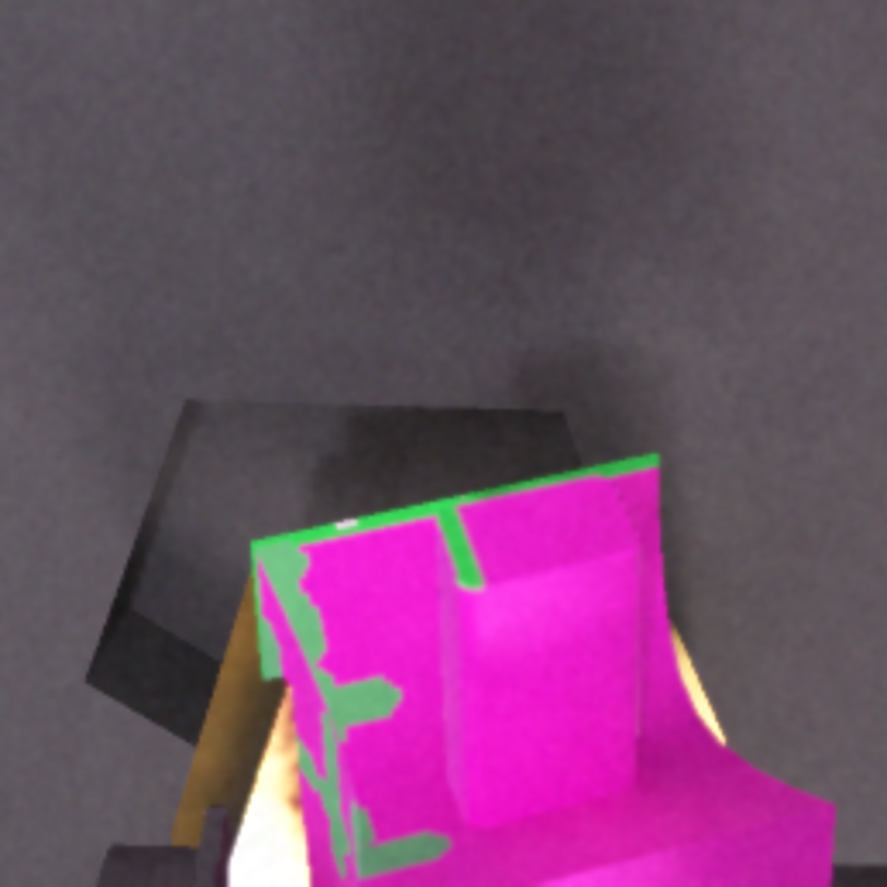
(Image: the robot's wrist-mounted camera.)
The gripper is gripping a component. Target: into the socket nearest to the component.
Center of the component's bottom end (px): (435, 677)
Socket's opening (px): (373, 614)
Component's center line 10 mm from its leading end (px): (486, 831)
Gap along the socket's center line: 4.5 mm
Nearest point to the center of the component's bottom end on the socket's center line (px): (366, 674)
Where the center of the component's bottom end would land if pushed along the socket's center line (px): (440, 617)
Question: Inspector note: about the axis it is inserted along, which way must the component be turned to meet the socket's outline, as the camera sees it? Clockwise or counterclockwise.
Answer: clockwise
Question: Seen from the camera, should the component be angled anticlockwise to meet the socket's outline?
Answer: No
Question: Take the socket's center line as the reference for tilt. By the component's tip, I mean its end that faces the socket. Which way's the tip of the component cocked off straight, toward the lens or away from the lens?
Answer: Toward
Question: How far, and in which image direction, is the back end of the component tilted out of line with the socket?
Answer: 18° to the right
